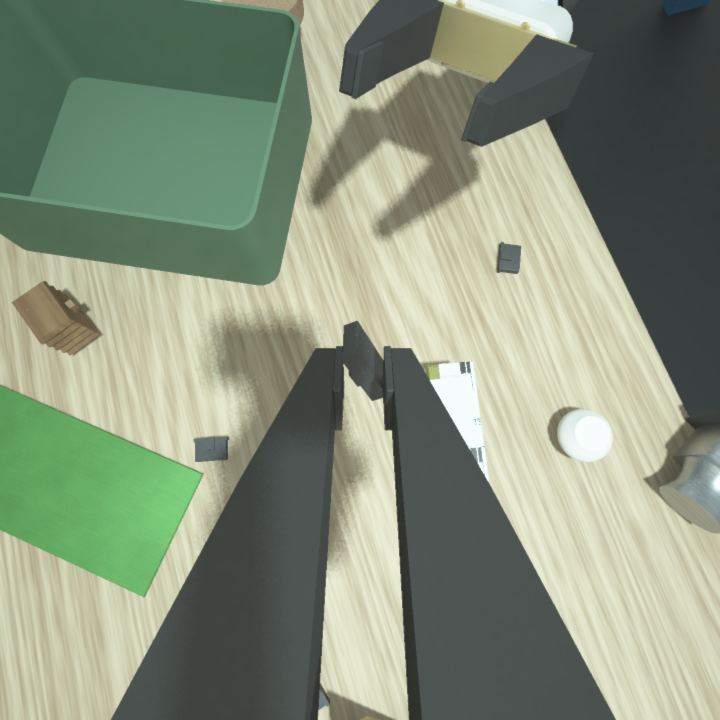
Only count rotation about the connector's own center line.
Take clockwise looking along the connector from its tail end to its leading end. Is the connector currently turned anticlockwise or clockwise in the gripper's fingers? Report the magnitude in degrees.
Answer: anticlockwise, 25.7°
